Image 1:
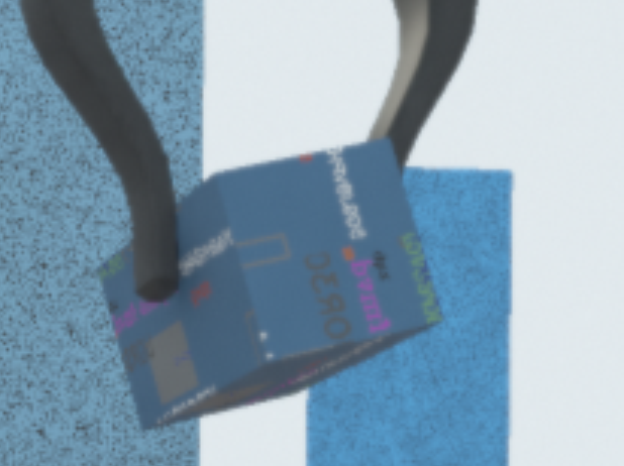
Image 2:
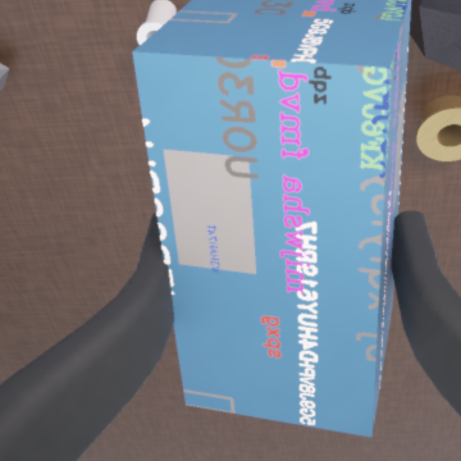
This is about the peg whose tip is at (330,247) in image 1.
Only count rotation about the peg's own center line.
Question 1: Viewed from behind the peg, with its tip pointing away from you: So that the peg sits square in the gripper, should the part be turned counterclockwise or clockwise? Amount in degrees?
13° counterclockwise
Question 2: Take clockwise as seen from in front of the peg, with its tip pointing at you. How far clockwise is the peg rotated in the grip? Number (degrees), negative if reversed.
-13
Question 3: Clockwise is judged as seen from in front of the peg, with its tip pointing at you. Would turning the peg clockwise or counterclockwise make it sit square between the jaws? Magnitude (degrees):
13° clockwise
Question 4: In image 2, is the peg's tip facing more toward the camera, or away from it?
Away
